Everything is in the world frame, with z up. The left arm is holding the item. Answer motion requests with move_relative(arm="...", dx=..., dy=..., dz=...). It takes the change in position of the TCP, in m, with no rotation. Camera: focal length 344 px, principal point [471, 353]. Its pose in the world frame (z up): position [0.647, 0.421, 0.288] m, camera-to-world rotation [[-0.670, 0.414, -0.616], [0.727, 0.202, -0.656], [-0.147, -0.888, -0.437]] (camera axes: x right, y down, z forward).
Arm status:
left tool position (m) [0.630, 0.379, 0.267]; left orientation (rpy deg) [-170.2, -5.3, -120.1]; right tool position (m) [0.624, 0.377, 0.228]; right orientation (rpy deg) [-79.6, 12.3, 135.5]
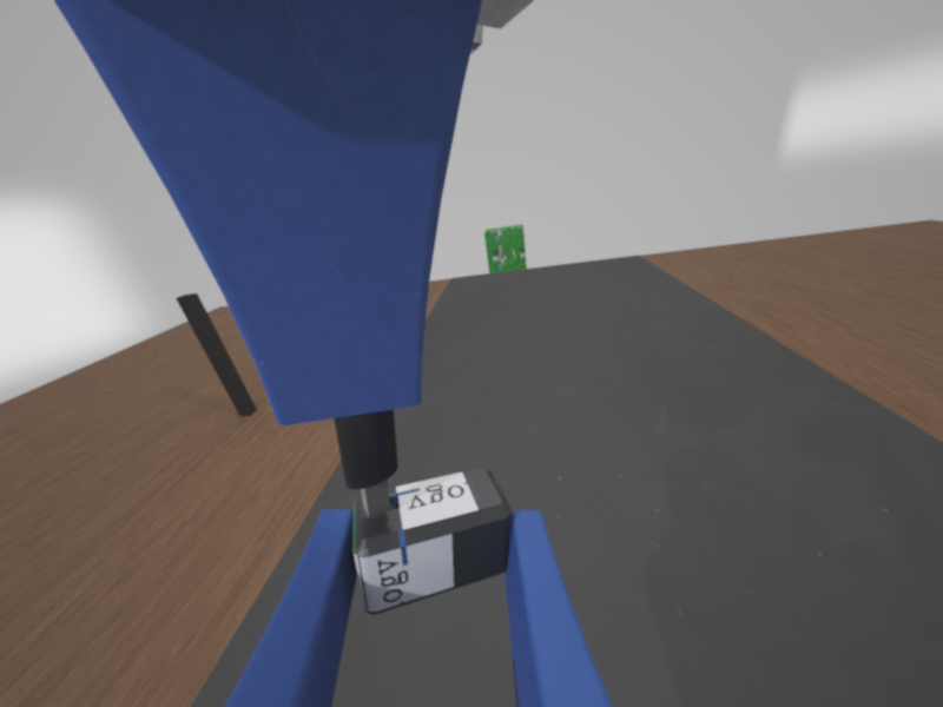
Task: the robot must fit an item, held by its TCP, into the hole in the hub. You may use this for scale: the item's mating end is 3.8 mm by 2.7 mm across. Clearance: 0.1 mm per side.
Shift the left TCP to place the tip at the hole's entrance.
move_relative(arm="left", dx=-0.002, dy=-0.001, dz=-0.002)
